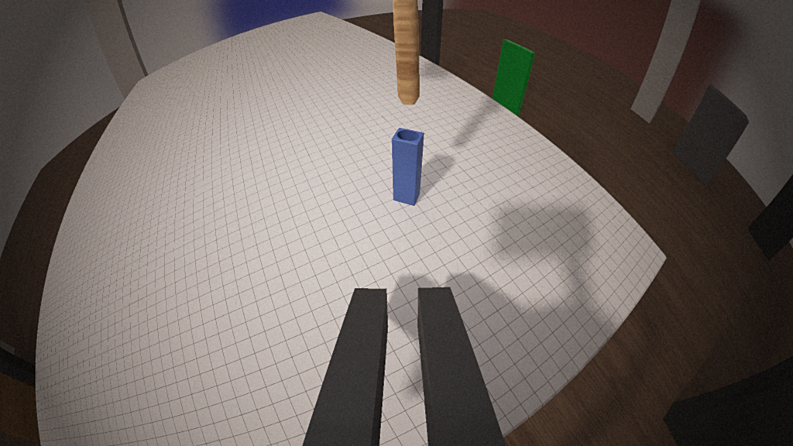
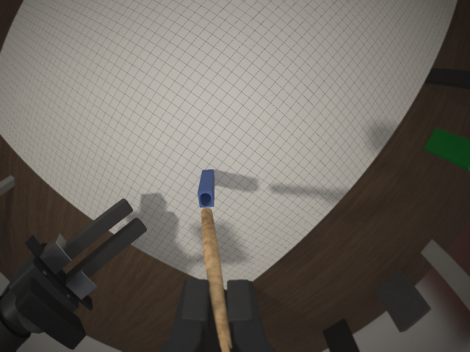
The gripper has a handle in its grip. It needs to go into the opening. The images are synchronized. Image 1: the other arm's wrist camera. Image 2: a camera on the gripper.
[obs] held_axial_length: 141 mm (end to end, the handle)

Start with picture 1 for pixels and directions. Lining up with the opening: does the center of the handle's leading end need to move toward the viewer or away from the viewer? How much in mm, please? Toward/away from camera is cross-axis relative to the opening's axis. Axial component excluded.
1.8 mm toward
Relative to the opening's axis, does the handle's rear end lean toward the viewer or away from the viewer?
Away
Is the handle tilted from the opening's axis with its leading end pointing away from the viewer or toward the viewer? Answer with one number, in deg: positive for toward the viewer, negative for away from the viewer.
7
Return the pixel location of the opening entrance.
[408, 135]
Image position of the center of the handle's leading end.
[408, 103]
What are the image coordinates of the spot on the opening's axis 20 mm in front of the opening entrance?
[408, 104]
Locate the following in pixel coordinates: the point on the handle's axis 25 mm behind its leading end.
[407, 56]
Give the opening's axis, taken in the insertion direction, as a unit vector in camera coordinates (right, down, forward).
[0.01, 0.60, 0.80]
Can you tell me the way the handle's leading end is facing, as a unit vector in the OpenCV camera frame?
[0.05, 0.70, 0.71]
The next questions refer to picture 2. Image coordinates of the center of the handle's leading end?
[206, 211]
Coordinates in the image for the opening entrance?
[205, 199]
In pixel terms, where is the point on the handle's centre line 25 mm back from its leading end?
[208, 229]
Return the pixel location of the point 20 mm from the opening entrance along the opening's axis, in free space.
[204, 212]
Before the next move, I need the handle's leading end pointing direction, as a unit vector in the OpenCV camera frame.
[-0.18, -0.30, 0.94]
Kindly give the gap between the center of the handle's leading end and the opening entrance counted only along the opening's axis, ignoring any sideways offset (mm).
19.6
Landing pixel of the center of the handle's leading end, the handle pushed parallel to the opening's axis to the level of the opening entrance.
[207, 199]
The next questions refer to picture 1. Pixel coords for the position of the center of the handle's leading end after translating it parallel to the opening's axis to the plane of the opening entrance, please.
[408, 133]
